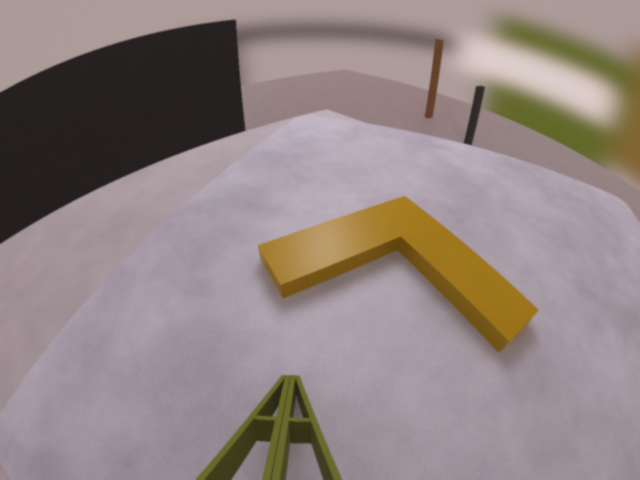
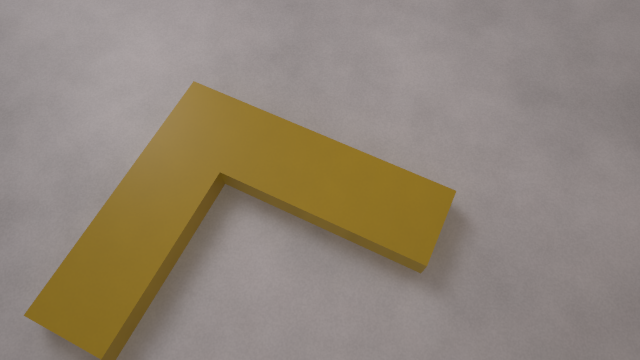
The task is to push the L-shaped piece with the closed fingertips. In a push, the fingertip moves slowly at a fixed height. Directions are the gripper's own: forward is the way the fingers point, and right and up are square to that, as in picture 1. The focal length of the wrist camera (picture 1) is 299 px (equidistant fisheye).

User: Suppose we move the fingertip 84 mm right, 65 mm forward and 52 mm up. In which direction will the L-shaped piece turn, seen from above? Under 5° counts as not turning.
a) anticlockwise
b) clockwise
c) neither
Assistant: a

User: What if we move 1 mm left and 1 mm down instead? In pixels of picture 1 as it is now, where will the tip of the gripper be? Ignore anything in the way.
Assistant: (287, 384)
